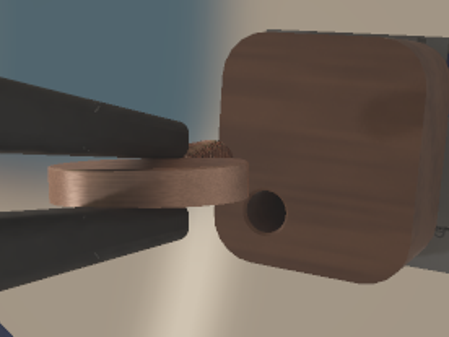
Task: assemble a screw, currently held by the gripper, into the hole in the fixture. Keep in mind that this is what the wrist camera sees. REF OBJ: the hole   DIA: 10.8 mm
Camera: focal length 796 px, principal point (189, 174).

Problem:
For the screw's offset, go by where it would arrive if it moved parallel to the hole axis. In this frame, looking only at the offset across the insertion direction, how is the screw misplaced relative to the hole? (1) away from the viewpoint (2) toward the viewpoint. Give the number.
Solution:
2

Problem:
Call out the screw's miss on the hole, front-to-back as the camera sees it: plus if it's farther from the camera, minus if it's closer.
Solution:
-5.3 mm

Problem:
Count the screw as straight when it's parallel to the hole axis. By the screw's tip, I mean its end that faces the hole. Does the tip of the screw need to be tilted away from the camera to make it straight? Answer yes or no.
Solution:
no

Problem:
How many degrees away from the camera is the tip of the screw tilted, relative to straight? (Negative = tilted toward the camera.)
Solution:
11°
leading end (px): (212, 161)
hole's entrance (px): (264, 212)
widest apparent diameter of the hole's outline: 43 px
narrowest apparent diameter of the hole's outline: 38 px
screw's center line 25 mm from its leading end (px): (177, 172)
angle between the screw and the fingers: 10°
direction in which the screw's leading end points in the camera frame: [0.30, -0.09, 0.95]
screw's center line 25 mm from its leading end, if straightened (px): (153, 175)
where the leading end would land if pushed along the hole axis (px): (265, 149)
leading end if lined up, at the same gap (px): (212, 233)
